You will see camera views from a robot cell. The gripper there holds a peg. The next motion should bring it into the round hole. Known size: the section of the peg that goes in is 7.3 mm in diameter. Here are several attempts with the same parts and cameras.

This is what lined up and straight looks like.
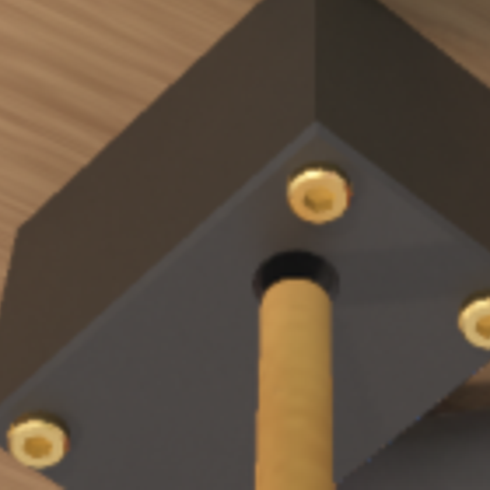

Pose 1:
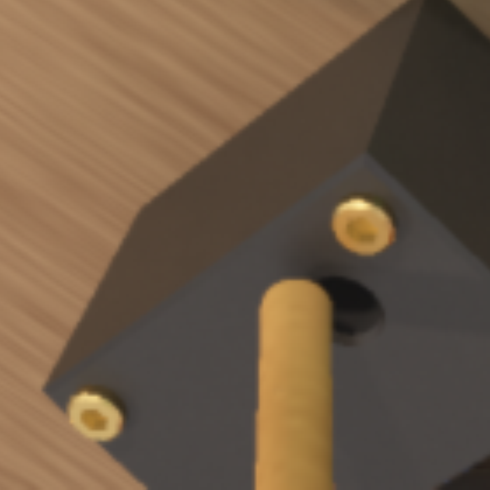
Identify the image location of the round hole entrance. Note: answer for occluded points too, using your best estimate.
[342, 311]

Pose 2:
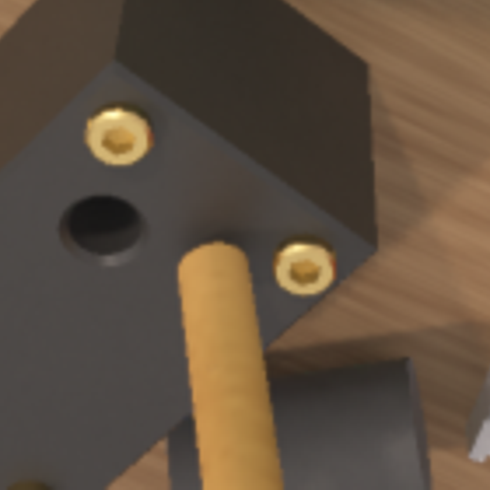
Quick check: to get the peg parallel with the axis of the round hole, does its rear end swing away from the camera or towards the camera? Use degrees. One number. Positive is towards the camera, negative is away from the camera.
6
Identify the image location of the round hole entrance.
[103, 230]

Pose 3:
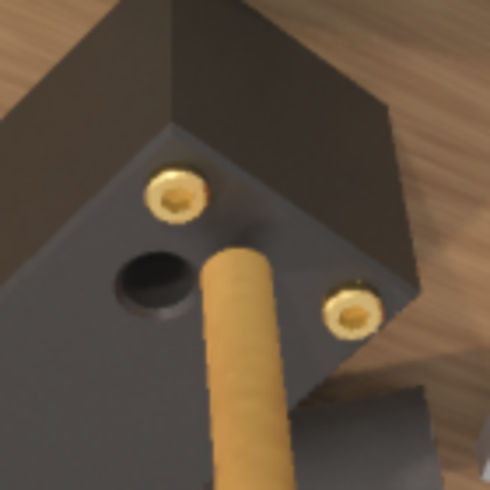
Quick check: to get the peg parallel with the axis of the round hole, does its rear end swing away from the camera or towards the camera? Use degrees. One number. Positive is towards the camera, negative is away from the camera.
5
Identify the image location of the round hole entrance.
[157, 285]

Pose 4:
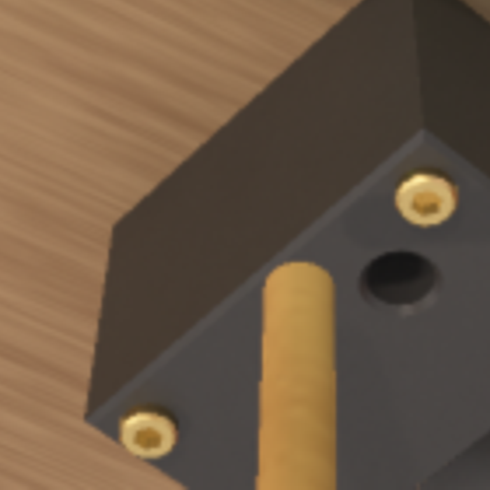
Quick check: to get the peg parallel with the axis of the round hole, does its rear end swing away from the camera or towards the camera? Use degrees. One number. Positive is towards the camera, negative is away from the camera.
2
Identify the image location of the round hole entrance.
[400, 283]

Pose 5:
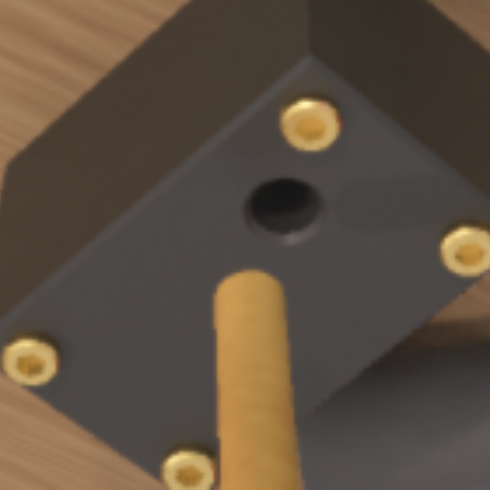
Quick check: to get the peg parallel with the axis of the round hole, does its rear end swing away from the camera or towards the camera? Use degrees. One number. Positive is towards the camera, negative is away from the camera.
1
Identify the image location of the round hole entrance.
[285, 211]

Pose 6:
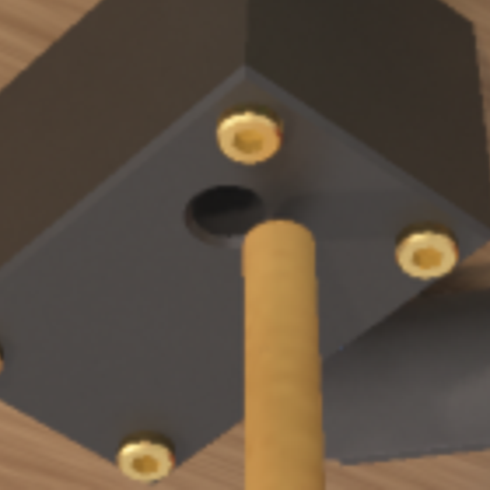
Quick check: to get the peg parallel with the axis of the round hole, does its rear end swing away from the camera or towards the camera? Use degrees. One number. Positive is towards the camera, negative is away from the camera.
3
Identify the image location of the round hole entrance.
[228, 217]

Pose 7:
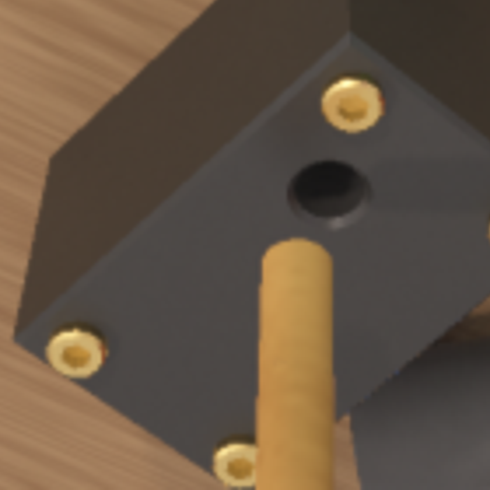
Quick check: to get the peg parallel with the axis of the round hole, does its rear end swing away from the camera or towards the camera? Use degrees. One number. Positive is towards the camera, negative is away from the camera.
7
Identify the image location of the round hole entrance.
[329, 194]
